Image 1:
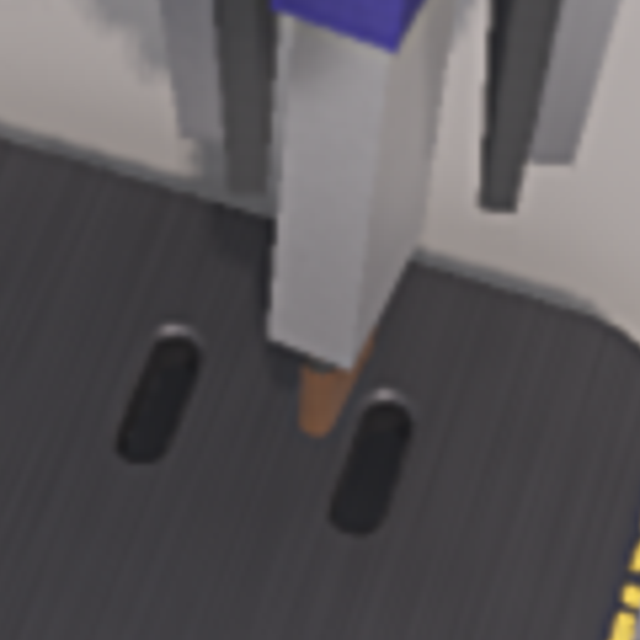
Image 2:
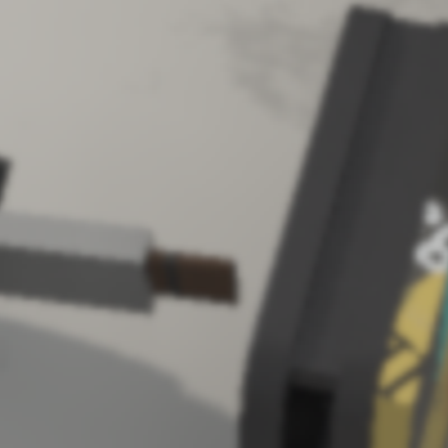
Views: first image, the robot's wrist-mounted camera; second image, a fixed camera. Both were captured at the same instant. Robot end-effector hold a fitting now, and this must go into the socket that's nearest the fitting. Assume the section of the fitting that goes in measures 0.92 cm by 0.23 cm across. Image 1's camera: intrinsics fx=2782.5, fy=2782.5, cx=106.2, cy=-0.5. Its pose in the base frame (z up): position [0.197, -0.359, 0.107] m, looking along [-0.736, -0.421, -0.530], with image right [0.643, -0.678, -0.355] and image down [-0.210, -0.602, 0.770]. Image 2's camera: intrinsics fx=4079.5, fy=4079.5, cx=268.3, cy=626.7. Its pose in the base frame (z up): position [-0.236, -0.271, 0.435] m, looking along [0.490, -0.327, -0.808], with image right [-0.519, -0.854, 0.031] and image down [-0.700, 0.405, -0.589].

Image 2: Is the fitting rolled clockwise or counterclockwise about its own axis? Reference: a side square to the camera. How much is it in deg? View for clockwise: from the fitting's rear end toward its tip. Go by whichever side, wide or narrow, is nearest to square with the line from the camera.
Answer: Hard to tell from this view: probably between 10 degrees counterclockwise and 41 degrees counterclockwise. I'd look again from closer, or from another side.

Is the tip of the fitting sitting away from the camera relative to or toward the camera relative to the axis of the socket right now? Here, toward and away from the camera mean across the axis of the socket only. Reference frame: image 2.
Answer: toward

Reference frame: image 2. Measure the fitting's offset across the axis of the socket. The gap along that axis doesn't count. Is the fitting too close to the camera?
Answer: Yes.

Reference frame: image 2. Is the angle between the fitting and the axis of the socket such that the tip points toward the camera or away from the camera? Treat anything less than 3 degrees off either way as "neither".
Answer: toward

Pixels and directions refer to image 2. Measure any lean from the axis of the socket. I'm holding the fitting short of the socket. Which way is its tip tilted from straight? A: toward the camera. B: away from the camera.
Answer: A
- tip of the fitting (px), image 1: (335, 383)
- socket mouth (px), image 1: (371, 461)
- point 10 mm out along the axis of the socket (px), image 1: (377, 394)
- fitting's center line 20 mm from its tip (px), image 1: (356, 203)
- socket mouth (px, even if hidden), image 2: (312, 280)
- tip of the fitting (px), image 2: (236, 282)
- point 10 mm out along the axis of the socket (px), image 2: (239, 266)
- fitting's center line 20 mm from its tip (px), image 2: (91, 264)
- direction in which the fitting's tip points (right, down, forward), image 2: [0.97, 0.14, -0.19]
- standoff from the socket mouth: 9.8 mm
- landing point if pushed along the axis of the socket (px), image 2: (308, 296)
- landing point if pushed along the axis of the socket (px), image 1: (332, 448)
